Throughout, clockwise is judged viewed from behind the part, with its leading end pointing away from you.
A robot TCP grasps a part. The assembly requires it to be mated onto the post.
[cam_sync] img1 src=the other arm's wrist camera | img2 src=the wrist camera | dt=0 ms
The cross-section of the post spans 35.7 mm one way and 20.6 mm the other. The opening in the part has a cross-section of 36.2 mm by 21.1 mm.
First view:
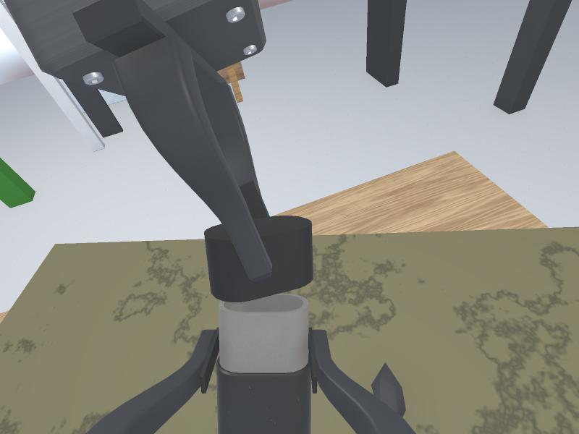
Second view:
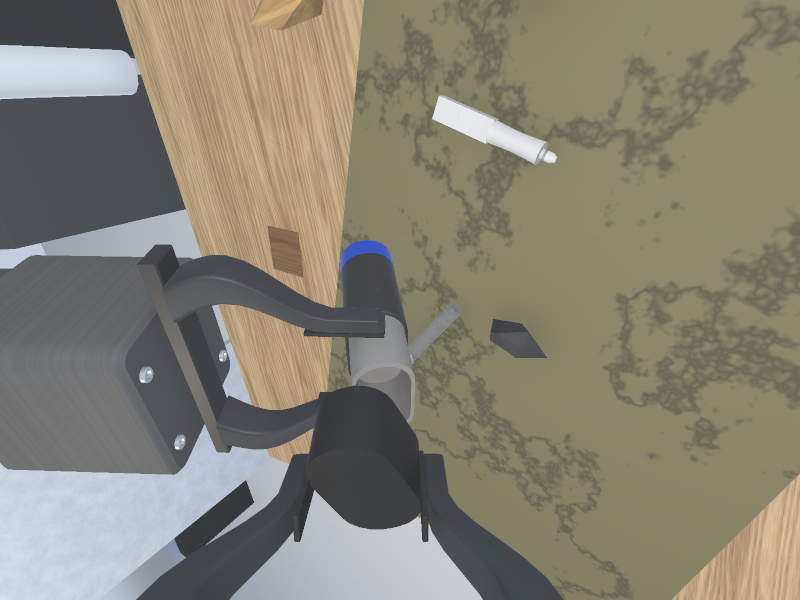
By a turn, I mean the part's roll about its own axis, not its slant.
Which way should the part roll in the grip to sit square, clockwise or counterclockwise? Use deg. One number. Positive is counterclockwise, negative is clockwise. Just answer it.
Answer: -25

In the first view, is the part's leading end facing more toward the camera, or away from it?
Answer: Away

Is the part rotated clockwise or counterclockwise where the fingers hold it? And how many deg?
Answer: Counterclockwise, 25°
